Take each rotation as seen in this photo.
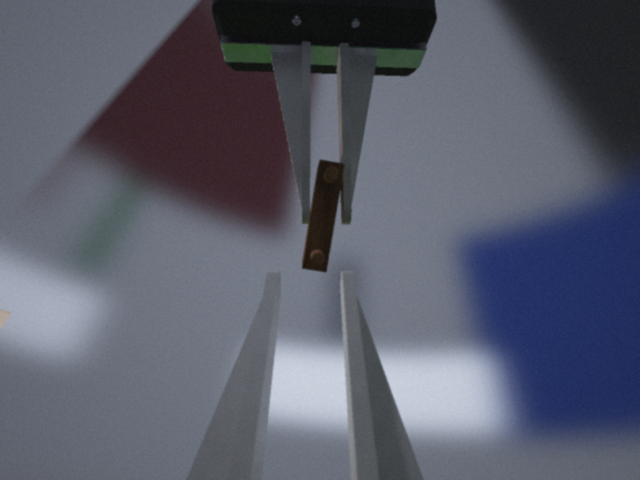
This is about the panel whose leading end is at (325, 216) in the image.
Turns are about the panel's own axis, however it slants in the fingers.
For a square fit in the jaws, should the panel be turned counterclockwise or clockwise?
counterclockwise
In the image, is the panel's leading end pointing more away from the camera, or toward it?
toward
